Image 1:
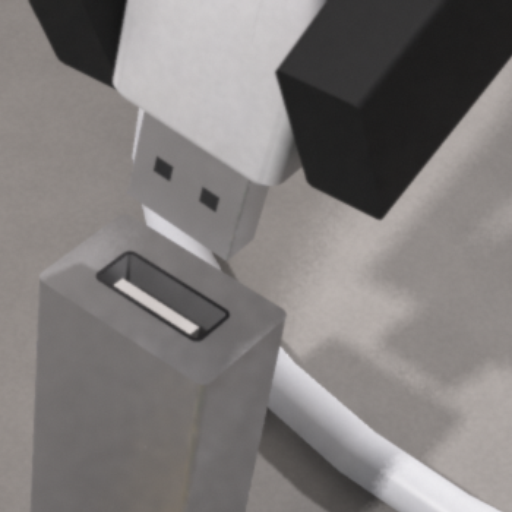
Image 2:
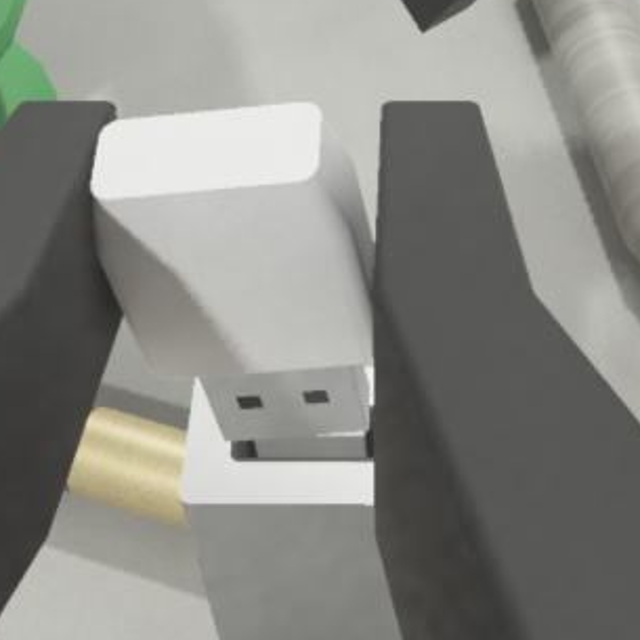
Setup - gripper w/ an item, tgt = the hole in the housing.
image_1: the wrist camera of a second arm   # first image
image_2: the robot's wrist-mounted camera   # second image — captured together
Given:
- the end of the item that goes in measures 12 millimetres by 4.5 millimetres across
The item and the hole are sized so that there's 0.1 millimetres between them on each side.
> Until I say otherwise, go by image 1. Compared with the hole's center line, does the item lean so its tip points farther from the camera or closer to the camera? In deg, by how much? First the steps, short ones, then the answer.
If it were straight, the item would be seen about 49° from end-on
It's seen about 46° from end-on
Its back end leans 49 - 46 = 3° closer to the camera, so its tip points farther from the camera
Answer: Farther, 3 degrees
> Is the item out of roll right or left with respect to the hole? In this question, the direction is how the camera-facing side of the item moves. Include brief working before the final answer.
Across its tip, its midline runs from (140, 183) to (240, 251)
Matched to the hole, that would run from (141, 182) to (239, 252)
So it's rolled about 2° right
Answer: Right
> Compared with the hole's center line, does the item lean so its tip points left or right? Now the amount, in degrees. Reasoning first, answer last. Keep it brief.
Tip at (189, 217)
20 mm back along its center line: (232, 46)
If it were straight, that would be at (214, 36)
The difference has a component of 19.7 px right
At about 11.98 px/mm, that's 19.7 / 11.98 = 1.6 mm
Its back end leans asin(1.6 / 20) = 5° that way, so its tip points left
Answer: Left, 5 degrees
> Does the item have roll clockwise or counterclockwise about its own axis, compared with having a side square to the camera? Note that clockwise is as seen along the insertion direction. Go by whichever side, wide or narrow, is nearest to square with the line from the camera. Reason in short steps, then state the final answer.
Across its tip, its midline runs from (140, 183) to (240, 251)
Square to the camera, that would run from (127, 201) to (252, 232)
So it's rolled about 28° clockwise
Answer: Clockwise
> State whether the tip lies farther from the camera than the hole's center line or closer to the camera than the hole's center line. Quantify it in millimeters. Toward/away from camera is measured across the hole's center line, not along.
Farther, 2.6 mm
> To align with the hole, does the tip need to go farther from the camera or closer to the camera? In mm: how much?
Closer, 2.6 mm
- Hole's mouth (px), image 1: (162, 295)
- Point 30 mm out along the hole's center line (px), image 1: (194, 31)
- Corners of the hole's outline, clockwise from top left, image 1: (98, 276), (129, 252), (227, 314), (196, 339)
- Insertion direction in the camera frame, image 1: [-0.06, 0.65, 0.76]
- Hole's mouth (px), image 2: (307, 433)
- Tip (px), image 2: (297, 413)
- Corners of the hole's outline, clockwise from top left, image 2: (240, 409), (379, 409), (377, 457), (234, 457)
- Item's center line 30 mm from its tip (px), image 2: (217, 181)
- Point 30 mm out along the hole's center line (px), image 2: (272, 214)
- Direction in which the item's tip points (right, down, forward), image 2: [0.14, 0.71, 0.69]
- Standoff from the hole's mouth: 8.0 mm
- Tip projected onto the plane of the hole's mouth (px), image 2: (306, 464)
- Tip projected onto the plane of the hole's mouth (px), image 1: (181, 279)
